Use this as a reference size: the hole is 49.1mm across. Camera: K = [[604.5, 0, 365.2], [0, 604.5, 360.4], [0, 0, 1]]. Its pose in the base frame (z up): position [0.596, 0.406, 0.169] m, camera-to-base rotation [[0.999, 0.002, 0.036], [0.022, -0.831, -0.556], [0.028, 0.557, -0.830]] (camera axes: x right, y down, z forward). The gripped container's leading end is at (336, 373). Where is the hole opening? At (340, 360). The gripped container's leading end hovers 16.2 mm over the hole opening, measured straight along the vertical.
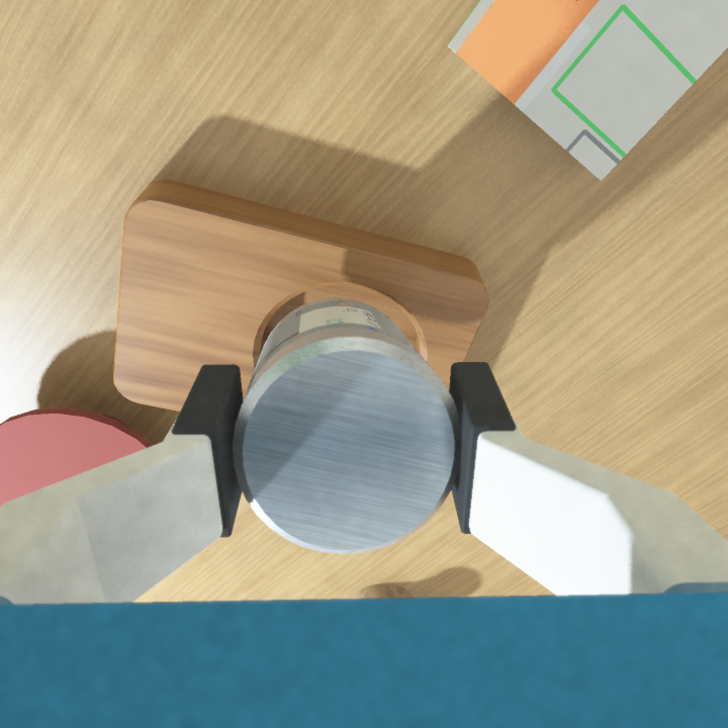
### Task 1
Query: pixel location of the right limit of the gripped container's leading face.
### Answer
(404, 373)
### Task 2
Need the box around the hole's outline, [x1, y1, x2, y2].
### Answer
[259, 288, 420, 421]
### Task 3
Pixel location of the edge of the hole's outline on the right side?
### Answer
(420, 361)
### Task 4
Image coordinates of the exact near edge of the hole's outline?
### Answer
(341, 288)
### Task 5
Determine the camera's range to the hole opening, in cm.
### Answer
18.4 cm
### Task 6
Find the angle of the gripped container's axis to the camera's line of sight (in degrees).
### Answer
14°
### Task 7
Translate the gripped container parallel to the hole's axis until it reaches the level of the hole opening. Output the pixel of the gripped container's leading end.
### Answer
(336, 341)
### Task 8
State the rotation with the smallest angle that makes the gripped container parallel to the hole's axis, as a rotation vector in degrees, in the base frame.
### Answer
[21, -3, 0]
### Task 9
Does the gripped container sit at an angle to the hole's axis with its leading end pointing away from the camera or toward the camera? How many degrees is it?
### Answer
away, 21°
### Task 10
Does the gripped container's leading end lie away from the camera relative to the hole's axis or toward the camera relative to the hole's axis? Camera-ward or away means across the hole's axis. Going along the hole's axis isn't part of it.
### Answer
toward
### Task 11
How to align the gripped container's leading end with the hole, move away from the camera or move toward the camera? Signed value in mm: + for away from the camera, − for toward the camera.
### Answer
6.6
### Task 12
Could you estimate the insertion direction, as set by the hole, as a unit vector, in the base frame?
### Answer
[0.00, 0.00, -1.00]
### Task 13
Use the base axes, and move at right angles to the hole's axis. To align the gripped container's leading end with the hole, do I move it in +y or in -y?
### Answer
-y
